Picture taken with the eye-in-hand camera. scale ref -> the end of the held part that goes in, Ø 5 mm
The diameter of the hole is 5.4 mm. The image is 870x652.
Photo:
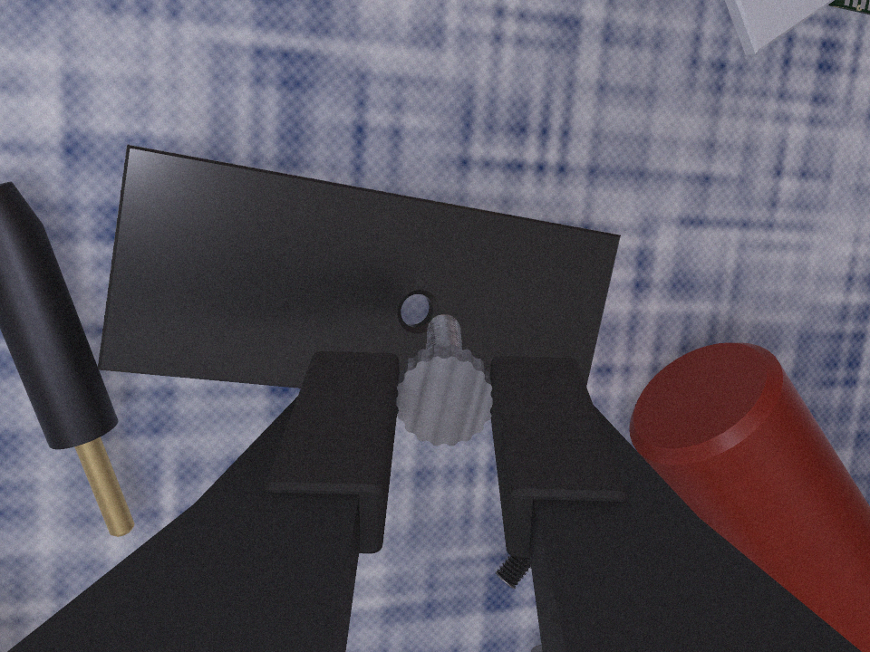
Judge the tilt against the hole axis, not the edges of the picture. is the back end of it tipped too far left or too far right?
left
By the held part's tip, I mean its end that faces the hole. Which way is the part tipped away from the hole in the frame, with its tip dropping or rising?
rising
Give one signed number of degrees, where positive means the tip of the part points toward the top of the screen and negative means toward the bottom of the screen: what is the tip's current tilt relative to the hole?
6.7
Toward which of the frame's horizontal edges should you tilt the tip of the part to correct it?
Toward the bottom edge
